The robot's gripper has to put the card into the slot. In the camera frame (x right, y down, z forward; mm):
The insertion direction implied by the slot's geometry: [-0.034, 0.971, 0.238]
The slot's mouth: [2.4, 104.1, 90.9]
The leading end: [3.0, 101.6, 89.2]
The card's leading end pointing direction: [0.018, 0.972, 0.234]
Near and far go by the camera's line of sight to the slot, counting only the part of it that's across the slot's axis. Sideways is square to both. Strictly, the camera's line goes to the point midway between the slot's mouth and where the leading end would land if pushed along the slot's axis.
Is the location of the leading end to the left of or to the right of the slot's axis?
right
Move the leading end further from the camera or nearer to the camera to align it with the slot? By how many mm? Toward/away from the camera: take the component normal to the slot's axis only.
1 mm further
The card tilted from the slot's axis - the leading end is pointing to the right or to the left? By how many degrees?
3° right
